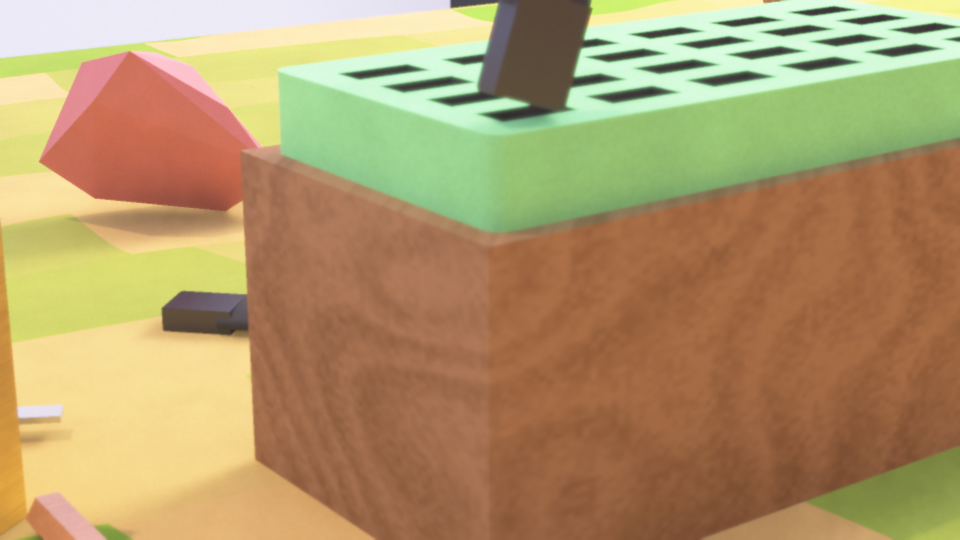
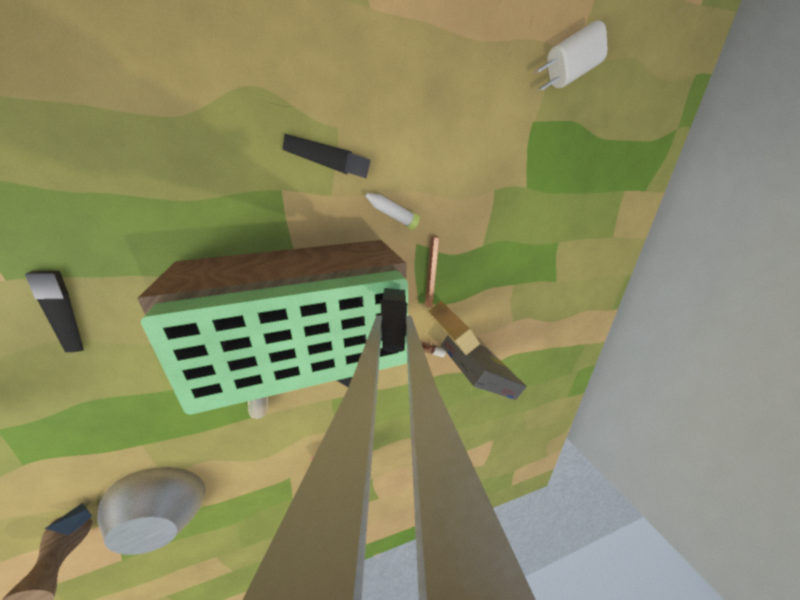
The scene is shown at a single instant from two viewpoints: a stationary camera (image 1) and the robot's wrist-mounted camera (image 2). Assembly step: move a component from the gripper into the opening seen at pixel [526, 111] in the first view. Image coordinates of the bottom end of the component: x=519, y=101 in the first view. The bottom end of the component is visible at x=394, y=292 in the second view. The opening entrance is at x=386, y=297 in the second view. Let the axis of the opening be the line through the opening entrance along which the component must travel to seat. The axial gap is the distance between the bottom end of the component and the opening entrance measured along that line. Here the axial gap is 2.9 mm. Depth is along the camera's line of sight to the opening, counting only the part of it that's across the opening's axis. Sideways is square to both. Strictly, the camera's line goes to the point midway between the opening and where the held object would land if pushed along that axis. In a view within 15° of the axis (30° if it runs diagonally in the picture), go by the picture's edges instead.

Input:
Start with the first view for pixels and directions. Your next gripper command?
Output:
Swing the component's back end 15° to the left and 11° nearer to the camera, pivoting on its tip. Twist it 7° anticlockwise, as seen from its back end. Shift the component 1 mm to the right and 6 mm further from the camera. Then guide it straight in.

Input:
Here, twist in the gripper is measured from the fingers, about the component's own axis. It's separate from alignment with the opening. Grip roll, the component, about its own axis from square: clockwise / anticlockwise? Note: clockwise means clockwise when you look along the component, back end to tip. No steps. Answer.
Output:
Clockwise

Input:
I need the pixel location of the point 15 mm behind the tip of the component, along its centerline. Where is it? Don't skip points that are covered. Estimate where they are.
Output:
x=544, y=10

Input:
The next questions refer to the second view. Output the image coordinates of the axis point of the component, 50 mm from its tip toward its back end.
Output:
x=393, y=335

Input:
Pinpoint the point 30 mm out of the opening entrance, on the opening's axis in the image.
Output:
x=401, y=319

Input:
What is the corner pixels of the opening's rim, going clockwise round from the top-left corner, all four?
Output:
x=374, y=294, x=397, y=290, x=397, y=301, x=375, y=304

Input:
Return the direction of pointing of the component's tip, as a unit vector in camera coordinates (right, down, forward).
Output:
[-0.01, -0.44, 0.90]

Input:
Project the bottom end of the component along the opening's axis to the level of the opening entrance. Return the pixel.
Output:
x=392, y=290

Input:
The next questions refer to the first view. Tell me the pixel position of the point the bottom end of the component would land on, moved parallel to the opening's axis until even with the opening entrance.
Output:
x=519, y=119
